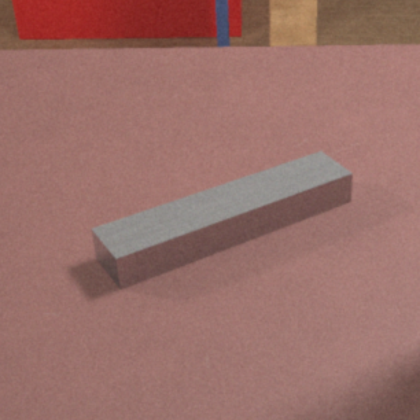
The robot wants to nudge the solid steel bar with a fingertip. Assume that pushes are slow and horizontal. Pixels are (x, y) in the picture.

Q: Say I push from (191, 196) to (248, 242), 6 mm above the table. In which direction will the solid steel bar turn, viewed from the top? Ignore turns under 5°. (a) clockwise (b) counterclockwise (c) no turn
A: b
